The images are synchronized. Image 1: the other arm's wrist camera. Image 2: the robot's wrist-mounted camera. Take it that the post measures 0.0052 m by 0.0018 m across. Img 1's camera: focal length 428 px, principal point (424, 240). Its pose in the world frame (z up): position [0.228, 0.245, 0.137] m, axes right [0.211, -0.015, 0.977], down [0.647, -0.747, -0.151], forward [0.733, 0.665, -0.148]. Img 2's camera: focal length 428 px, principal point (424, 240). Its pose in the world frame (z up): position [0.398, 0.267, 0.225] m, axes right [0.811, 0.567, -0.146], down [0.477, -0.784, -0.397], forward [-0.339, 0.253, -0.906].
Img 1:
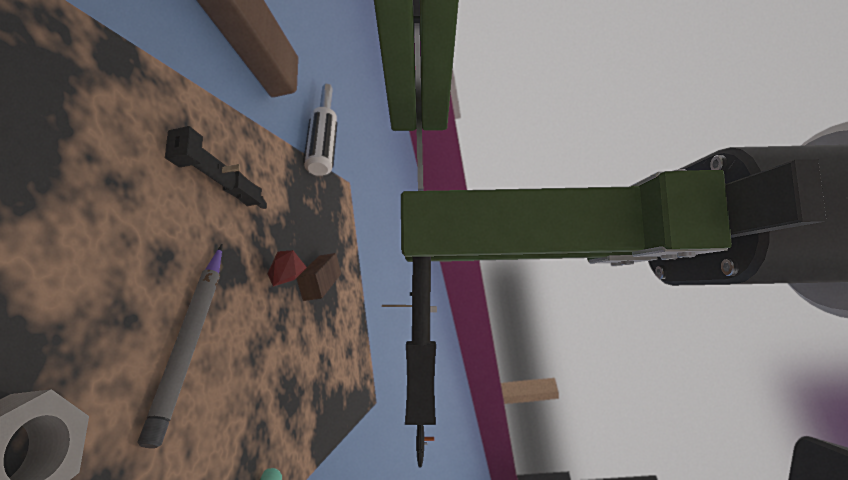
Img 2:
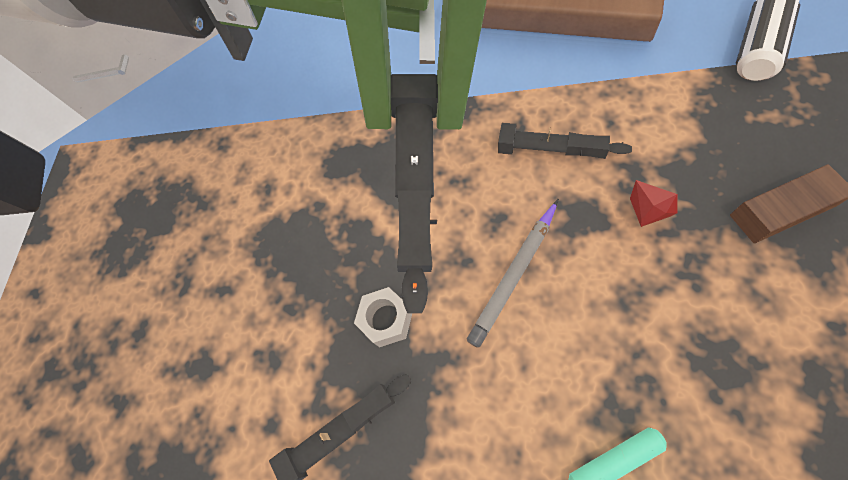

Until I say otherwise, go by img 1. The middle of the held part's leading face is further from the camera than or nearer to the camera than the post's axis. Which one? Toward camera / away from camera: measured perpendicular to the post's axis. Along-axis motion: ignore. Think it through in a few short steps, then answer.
Img 1: leading end at (421, 215), post at (420, 190)
Img 2: leading end at (414, 84), post at (427, 62)
Let g be the gap along the axis, d the offset away from img 1's camera, and s the offset to the right in img 1
s ≈ 0.3 mm
In img 1 it looks 8.0 mm out along the axis: 0.97 g + 0.23 d = 8.0
In img 2 it looks -4.5 mm across the axis (right is positive): 1.0 d + 0.04 s = -4.5
Solving: g = 9.3 mm, d = -4.5 mm
Answer: Nearer

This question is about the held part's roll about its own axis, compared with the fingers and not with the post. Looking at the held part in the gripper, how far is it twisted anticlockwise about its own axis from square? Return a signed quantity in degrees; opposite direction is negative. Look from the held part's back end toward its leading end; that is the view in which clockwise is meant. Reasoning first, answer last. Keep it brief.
Across its leading end, its midline runs from (403, 215) to (440, 215)
Square in the fingers, that would run from (403, 215) to (440, 215)
So it's rolled about 0°
Answer: 0

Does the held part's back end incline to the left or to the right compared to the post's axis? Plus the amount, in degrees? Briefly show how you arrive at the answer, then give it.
Leading end at (421, 215)
50 mm back along its center line: (420, 377)
If it were straight, that would be at (425, 377)
The difference has a component of 4.8 px to the left
At about 3.28 px/mm, that's 4.8 / 3.28 = 1.5 mm
Its back end leans asin(1.5 / 50) = 2° that way, so its leading end points to the right
Answer: Left, 2°
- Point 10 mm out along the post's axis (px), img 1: (421, 220)
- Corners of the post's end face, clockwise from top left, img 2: (419, 60), (435, 60), (434, 63), (419, 63)
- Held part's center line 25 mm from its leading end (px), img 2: (414, 152)
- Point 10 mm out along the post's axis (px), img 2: (427, 87)
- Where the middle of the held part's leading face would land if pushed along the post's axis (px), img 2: (414, 61)
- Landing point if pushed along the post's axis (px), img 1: (421, 187)

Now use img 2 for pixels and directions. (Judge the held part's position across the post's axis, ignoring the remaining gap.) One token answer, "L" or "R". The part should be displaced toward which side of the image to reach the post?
R
